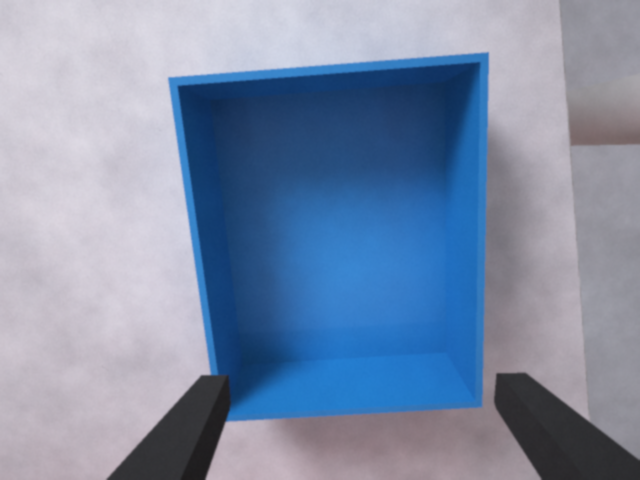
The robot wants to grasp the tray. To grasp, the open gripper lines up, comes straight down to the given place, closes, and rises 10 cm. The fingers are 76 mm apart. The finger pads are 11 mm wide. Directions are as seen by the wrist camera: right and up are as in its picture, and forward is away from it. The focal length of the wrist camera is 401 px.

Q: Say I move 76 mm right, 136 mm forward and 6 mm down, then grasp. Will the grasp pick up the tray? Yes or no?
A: Yes

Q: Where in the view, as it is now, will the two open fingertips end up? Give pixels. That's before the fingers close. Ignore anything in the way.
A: [400, 318] and [522, 317]

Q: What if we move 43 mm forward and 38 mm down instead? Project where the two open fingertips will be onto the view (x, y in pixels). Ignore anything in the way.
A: [254, 444] and [446, 443]

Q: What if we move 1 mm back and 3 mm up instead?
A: [229, 380] and [496, 378]

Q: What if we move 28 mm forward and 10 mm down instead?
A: [247, 388] and [460, 386]
